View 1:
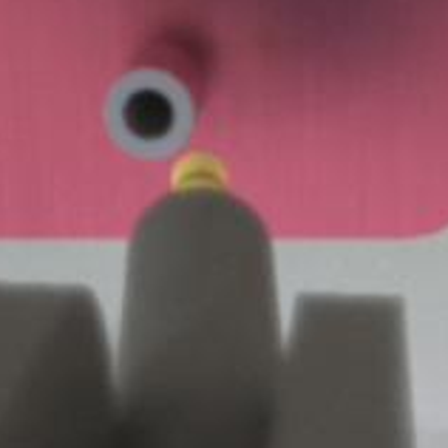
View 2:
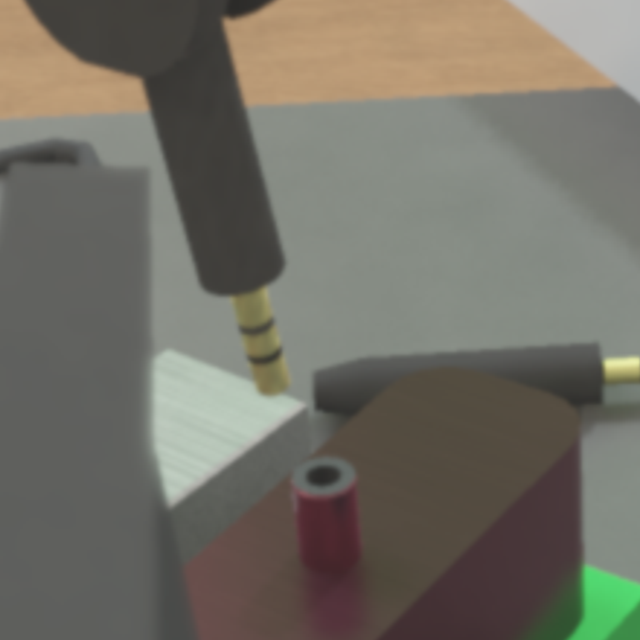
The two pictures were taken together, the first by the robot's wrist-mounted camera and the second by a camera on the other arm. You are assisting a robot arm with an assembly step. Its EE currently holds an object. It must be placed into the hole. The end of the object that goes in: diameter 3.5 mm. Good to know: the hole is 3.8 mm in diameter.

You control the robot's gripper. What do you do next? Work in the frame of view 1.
Swing the object's tail end 5.3° to the left and 5.5° toward the top of the picture, pivoting on its tip. Move the object 4.8 mm to the left and 1.2 mm toward the top of the picture. Then push it straight in.
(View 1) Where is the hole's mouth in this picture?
x=148, y=114
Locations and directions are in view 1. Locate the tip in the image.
x=199, y=175
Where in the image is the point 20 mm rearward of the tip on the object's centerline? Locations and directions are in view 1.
x=200, y=295
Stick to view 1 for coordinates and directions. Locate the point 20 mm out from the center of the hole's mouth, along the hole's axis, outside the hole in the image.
x=109, y=183
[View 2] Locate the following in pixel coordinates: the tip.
x=274, y=389
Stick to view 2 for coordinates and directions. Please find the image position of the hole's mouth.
x=323, y=476
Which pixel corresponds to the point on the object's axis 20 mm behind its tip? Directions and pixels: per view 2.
x=227, y=218
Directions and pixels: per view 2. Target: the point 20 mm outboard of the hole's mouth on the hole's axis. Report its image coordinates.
x=307, y=310
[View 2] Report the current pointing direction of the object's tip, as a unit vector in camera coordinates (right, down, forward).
[0.24, 0.80, 0.55]
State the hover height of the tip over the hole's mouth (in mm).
13.2
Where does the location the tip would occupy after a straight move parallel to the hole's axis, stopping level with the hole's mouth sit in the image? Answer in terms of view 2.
x=285, y=497
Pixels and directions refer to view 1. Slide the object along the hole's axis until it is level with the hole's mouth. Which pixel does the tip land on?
x=217, y=131
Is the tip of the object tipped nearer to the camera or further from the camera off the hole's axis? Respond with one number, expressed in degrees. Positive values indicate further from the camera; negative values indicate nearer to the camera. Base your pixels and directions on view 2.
+0.6
